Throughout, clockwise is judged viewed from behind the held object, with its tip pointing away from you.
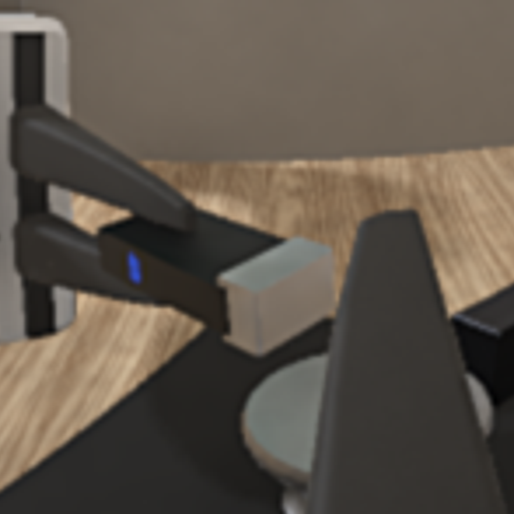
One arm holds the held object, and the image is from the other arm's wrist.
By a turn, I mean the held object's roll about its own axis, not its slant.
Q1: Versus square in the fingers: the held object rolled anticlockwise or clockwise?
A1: Clockwise
